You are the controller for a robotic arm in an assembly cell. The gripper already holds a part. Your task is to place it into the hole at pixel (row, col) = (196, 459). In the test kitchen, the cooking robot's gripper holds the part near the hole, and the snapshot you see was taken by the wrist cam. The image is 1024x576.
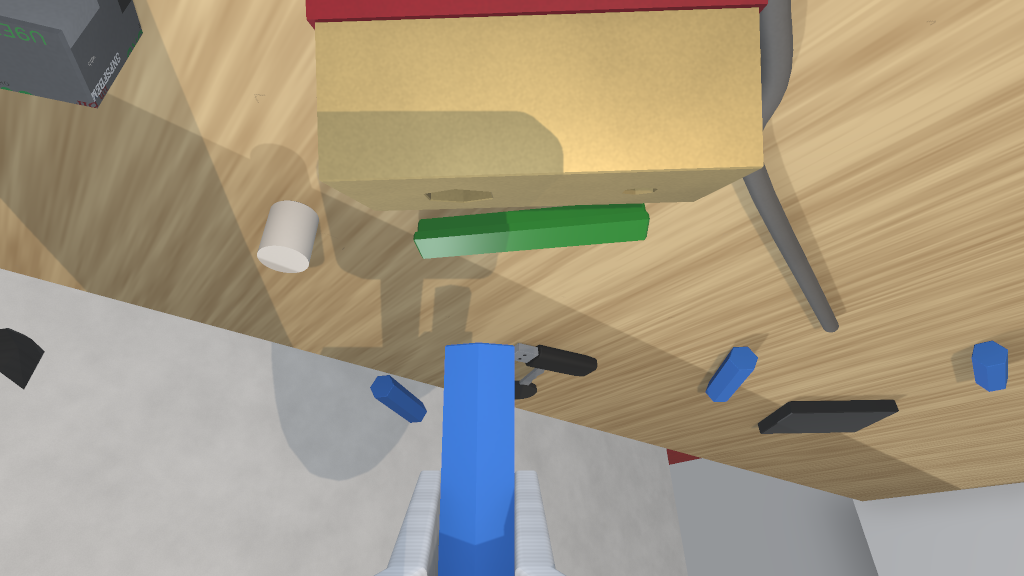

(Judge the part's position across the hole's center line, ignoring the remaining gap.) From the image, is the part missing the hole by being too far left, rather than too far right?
No
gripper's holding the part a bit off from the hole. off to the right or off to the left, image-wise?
to the right
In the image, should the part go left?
Yes
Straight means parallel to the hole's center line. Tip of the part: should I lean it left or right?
Left.
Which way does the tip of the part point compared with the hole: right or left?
Right
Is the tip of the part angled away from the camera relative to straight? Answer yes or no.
yes
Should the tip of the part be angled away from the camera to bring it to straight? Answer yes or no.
no
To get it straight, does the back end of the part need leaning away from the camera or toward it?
Away from the camera
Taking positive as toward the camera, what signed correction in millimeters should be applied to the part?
-14 mm
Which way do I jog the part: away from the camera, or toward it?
away
